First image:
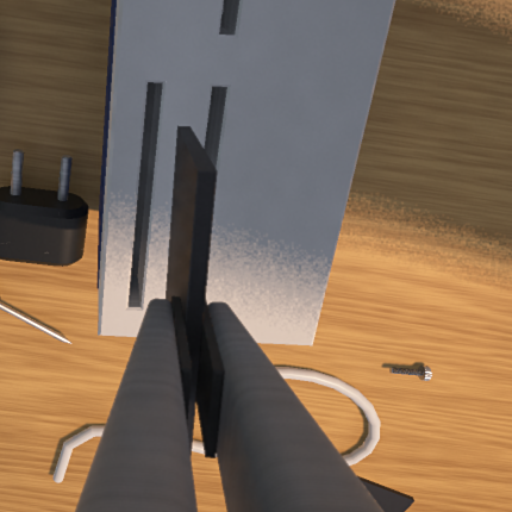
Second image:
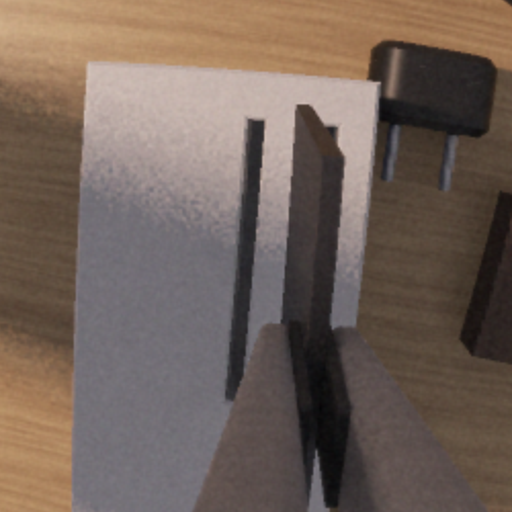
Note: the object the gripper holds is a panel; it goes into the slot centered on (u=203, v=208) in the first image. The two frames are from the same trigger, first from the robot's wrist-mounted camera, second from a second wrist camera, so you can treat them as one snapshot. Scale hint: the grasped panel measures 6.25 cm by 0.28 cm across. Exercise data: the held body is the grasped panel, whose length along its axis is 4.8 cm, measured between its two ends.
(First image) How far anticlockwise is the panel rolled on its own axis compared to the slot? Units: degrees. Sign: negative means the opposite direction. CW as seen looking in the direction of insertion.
1.5
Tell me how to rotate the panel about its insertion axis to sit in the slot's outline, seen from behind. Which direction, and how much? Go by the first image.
Clockwise, 1.5 degrees
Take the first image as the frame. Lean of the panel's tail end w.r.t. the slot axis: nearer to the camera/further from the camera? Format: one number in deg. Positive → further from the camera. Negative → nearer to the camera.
-8.1
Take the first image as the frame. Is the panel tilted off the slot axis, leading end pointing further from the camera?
Yes
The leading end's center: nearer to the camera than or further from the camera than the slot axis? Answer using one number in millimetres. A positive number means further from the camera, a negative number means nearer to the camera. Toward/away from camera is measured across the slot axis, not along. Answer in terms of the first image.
0.6
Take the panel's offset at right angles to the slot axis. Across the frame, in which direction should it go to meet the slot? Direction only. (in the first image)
right
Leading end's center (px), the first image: (173, 261)
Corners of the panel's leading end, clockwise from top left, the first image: (177, 125), (190, 126), (170, 381), (159, 380)
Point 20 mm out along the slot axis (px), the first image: (216, 241)
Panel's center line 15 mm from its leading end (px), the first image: (177, 286)
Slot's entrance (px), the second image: (244, 266)
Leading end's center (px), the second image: (292, 272)
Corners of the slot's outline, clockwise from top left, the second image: (247, 118), (265, 120), (240, 403), (224, 401)
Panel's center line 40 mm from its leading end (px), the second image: (307, 371)
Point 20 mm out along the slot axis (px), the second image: (238, 287)
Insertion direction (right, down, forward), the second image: [0.10, -0.16, 0.98]
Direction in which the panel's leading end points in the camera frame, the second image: [0.05, -0.29, 0.96]
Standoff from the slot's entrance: 22.7 mm
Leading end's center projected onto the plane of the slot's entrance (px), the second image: (291, 250)
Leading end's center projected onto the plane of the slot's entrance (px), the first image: (164, 221)
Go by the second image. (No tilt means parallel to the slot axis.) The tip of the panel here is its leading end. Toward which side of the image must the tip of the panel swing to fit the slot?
Right
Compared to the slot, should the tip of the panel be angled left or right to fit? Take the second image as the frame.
Right.
